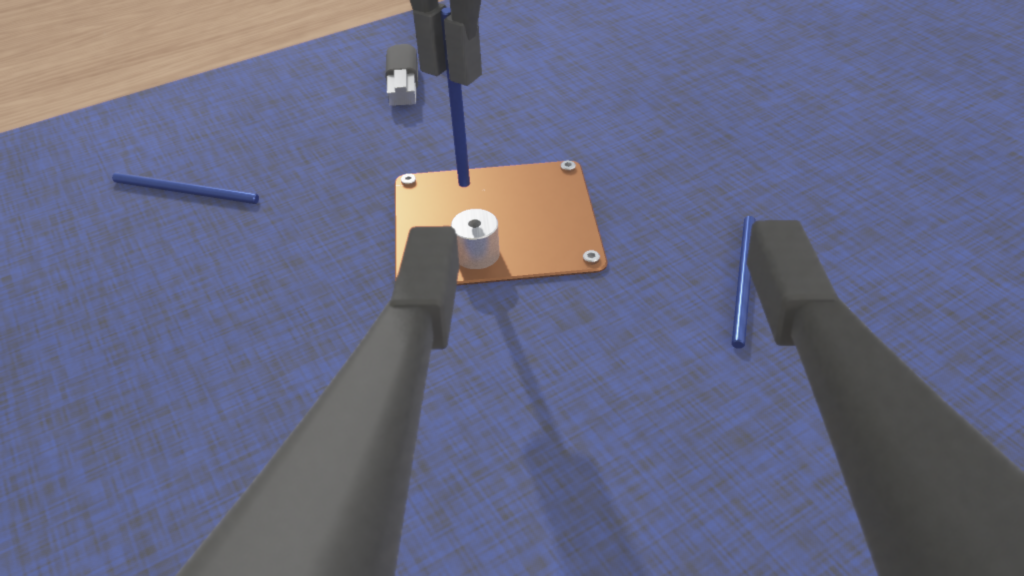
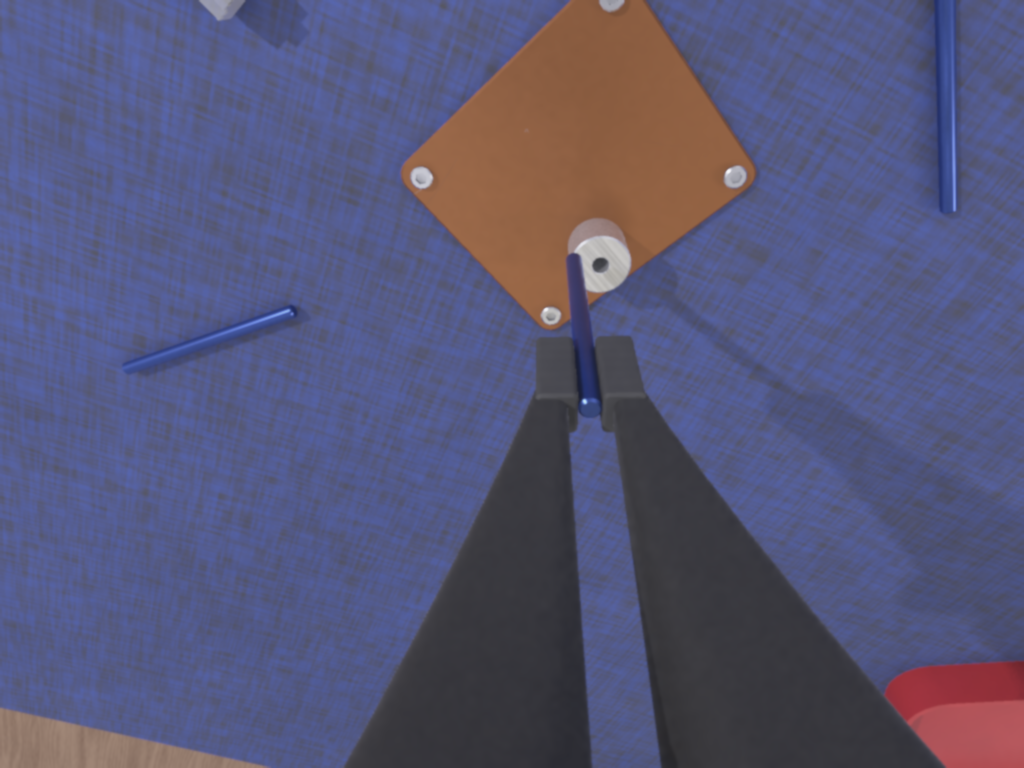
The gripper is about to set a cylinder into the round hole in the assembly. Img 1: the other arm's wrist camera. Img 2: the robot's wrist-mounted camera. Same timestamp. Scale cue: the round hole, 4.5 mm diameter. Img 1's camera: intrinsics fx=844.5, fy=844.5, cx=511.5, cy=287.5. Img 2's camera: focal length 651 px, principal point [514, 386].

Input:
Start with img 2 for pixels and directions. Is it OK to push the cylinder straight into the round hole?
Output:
Not yet. Move the cylinder 6.4 mm right and 7.1 mm away from the camera. Then guide it straight in.
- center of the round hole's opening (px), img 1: [474, 223]
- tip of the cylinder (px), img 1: [464, 184]
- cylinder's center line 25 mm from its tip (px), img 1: [458, 121]
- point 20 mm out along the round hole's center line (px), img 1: [470, 175]
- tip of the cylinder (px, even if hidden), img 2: [573, 259]
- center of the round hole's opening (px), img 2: [600, 265]
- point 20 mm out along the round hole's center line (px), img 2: [607, 299]
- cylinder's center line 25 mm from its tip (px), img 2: [579, 306]
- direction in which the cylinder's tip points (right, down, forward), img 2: [0.03, -0.56, 0.83]
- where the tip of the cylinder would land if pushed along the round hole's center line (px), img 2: [571, 245]
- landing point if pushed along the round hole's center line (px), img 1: [466, 206]
